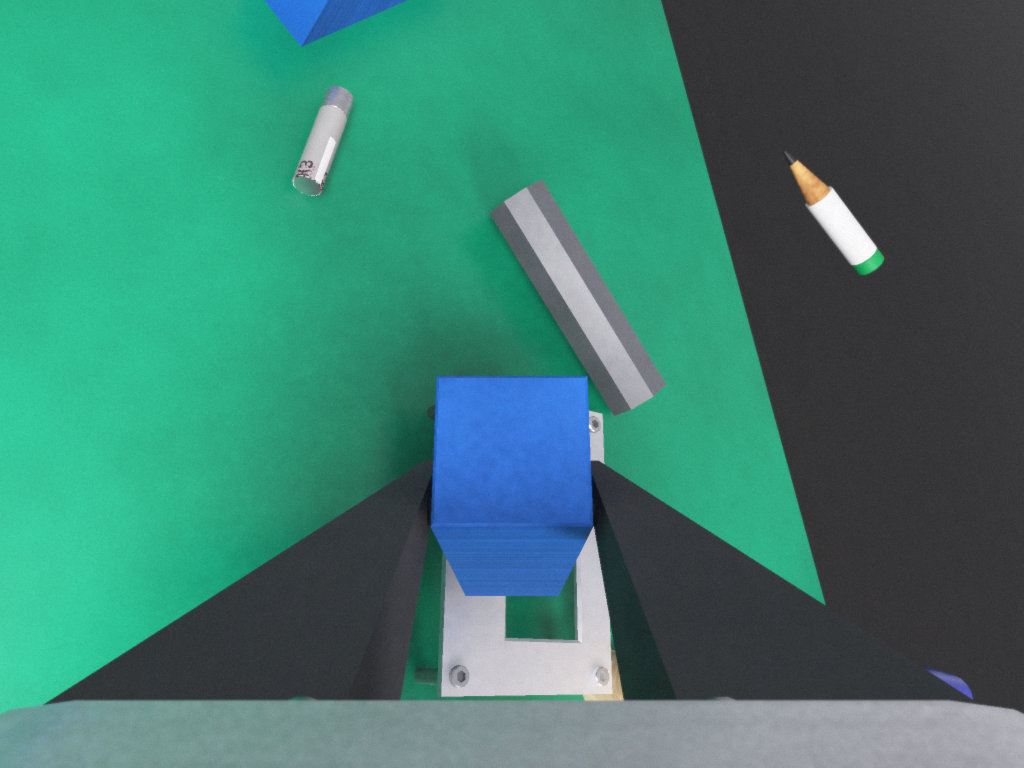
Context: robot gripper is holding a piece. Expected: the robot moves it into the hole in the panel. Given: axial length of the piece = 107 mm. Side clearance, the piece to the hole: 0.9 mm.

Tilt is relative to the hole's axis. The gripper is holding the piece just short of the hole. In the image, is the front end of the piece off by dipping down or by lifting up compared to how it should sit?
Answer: down

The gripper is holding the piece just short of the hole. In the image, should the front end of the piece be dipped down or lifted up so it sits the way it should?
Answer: up

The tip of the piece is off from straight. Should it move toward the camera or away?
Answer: toward

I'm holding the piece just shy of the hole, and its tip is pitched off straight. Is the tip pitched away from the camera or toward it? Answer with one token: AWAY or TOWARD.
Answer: AWAY

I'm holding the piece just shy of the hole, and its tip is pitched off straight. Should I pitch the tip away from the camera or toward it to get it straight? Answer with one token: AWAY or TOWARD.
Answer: TOWARD

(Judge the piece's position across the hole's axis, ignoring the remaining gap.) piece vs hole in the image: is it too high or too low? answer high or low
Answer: high

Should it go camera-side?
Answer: No.

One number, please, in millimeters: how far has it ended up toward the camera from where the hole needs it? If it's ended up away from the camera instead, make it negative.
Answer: +20.8 mm

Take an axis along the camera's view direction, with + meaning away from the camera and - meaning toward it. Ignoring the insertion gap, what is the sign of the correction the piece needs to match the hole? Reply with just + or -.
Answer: +
